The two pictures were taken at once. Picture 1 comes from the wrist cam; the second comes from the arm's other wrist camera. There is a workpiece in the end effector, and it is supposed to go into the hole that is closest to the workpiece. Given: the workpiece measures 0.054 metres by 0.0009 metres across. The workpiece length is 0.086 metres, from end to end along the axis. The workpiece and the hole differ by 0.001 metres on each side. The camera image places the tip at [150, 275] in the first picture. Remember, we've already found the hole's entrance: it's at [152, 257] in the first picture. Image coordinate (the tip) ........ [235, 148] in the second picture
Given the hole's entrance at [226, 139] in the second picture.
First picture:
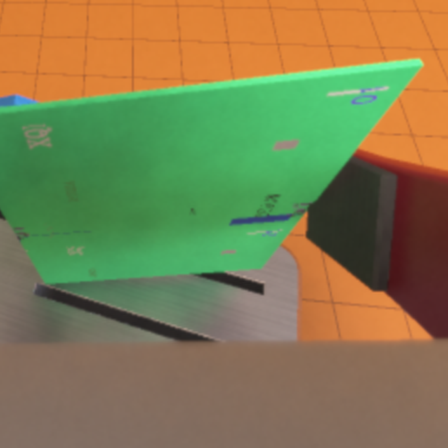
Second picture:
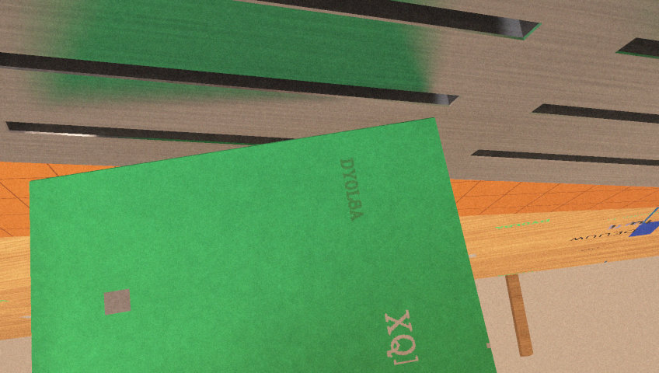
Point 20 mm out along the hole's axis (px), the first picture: [163, 235]
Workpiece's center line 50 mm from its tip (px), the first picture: [158, 203]
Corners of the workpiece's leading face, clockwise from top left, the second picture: [39, 178], [424, 117], [423, 120], [43, 180]
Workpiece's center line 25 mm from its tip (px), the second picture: [260, 340]
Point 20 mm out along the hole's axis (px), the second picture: [230, 277]
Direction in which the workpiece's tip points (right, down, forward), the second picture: [-0.17, -0.94, 0.29]
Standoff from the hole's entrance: 3.9 mm
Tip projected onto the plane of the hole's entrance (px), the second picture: [234, 122]
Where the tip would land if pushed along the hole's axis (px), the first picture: [148, 278]
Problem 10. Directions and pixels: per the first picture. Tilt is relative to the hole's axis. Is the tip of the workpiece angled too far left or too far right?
Too far right
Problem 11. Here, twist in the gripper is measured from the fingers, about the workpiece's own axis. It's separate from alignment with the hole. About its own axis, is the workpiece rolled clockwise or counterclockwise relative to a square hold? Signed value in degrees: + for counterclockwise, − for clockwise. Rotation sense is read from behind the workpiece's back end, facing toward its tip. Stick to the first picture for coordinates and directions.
1
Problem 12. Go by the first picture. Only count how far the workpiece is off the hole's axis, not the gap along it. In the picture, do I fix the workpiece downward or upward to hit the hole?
Fix it upward in the picture.
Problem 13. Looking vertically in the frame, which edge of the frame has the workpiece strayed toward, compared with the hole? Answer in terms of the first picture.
The bottom edge
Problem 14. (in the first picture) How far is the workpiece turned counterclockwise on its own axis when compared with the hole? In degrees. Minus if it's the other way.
19
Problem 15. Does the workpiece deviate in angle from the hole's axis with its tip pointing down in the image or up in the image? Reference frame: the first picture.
Down
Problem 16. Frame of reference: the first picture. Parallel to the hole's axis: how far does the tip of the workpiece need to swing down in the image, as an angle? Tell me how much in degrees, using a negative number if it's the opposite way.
-2
